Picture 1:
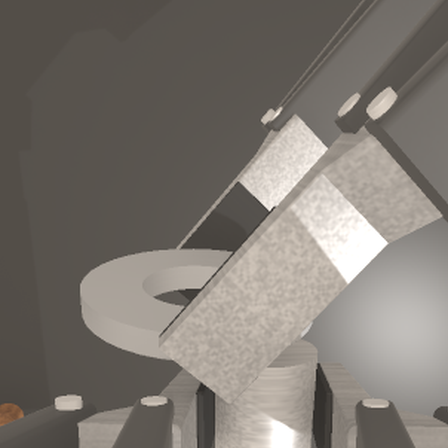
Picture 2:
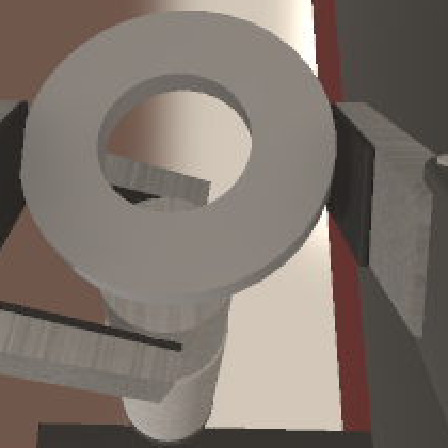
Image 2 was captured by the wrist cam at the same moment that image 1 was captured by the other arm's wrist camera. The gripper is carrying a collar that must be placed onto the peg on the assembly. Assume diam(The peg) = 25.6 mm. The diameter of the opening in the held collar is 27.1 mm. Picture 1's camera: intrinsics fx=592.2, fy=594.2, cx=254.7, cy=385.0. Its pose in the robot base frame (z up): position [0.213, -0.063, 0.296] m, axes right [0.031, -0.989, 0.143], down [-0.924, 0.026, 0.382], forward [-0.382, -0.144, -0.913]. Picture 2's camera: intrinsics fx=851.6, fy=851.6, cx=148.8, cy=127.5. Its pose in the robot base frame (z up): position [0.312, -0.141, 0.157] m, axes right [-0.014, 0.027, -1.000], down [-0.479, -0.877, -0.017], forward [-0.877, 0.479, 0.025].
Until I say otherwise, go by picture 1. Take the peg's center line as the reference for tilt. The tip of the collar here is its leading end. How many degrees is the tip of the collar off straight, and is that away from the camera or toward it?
7.3°, away from the camera
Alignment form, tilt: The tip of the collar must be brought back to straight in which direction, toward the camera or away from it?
The tip must be brought back 7.3° toward the camera.
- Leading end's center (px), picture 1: (199, 309)
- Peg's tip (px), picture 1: (266, 349)
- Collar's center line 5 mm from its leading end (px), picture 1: (200, 289)
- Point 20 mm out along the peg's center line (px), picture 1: (270, 269)
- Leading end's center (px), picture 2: (177, 155)
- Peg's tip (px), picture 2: (165, 262)
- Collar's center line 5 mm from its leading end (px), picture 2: (174, 143)
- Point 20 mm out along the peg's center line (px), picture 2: (164, 219)
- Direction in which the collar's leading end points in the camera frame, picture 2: [0.15, 0.47, 0.87]
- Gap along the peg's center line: 0.99 cm
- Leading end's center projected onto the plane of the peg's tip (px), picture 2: (177, 179)
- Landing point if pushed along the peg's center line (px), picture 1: (199, 347)
